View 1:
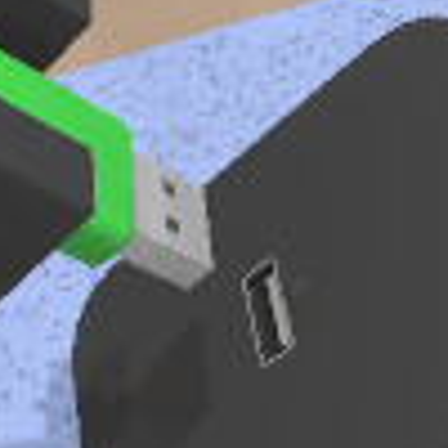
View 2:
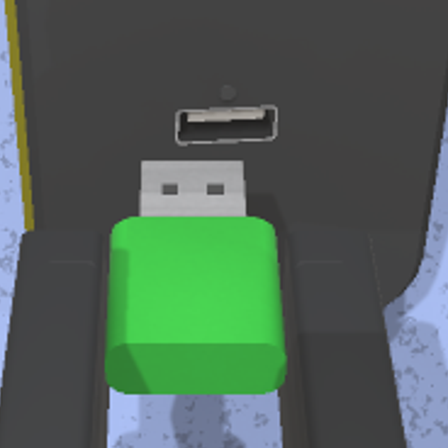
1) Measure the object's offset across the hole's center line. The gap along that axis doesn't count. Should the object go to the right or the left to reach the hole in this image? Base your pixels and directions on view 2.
The right
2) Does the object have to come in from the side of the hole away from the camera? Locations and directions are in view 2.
No
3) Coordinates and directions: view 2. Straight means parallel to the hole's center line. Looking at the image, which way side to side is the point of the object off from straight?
Right
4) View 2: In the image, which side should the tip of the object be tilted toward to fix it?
Left
